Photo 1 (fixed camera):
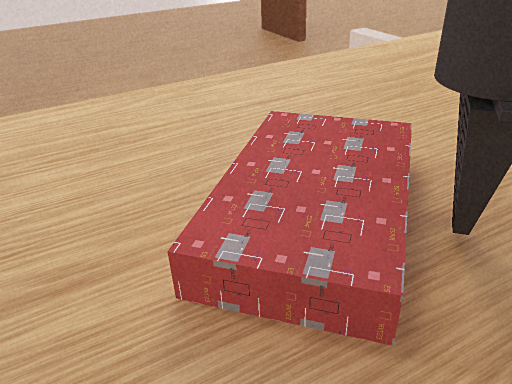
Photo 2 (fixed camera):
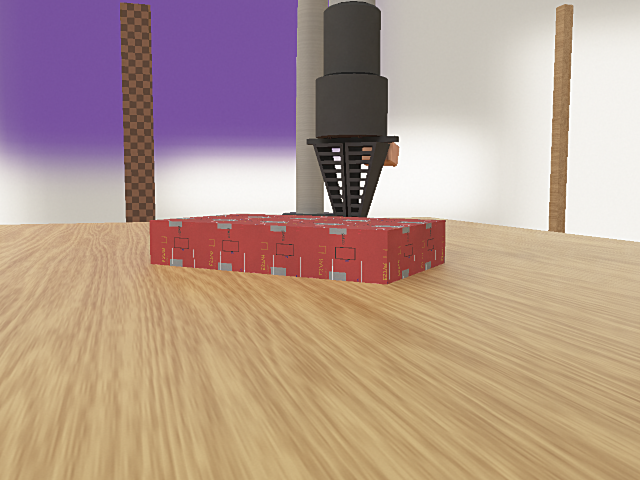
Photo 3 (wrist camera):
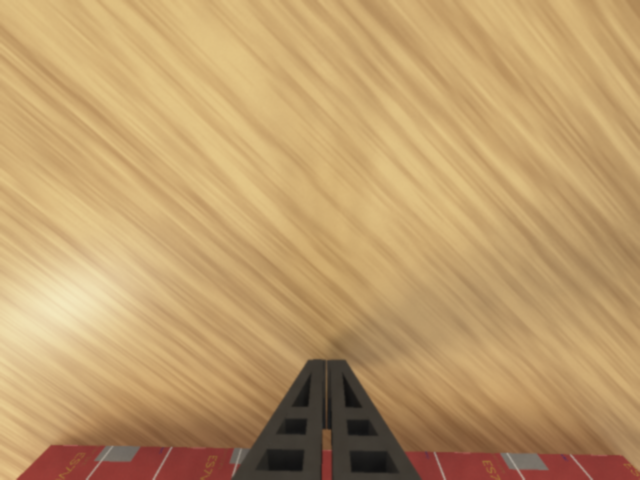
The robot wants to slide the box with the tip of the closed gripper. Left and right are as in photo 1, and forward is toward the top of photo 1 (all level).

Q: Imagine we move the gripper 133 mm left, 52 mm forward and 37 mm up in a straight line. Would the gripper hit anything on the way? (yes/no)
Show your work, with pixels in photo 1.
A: Path of the gripper's tip: (460, 228) to (269, 155)
Height above the table: 6 mm to 43 mm
After 33 mm, a finger hits the box at (408, 175).
Answer: yes
